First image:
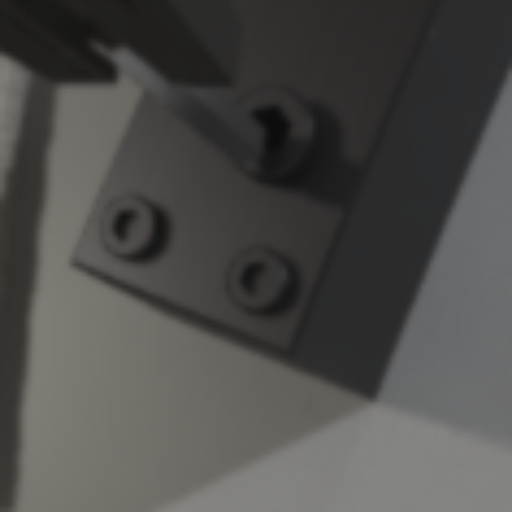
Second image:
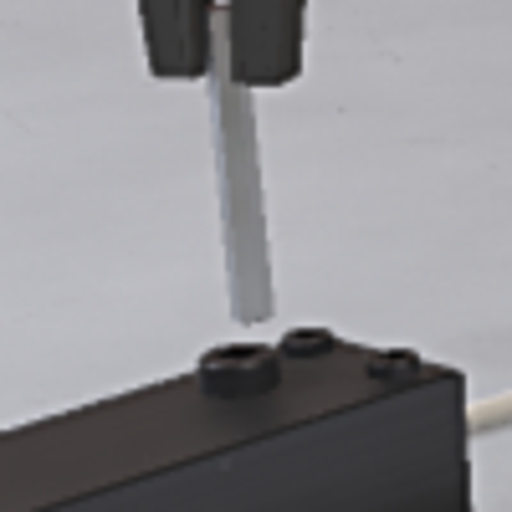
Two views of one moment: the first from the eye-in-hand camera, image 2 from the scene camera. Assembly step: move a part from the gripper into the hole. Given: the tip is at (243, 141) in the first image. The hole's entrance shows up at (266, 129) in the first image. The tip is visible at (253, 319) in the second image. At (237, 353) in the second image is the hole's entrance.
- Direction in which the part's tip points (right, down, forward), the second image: [0.09, 0.99, 0.09]
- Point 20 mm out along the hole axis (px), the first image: (190, 65)
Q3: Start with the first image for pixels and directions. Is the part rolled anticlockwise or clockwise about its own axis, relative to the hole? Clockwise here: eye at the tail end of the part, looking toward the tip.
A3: Anticlockwise
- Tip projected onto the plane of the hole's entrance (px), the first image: (254, 151)
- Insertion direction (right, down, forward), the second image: [0.04, 0.99, 0.13]
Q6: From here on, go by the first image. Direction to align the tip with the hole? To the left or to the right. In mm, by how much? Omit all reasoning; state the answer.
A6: 1 mm right
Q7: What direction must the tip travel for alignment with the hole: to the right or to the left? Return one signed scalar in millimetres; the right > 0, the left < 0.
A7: 1
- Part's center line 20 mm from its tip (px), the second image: (235, 142)
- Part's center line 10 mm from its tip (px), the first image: (210, 113)
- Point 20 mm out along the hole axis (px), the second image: (226, 176)
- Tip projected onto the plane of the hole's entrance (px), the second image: (255, 348)
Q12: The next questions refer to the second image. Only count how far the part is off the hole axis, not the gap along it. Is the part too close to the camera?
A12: No.
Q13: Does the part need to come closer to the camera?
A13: Yes.
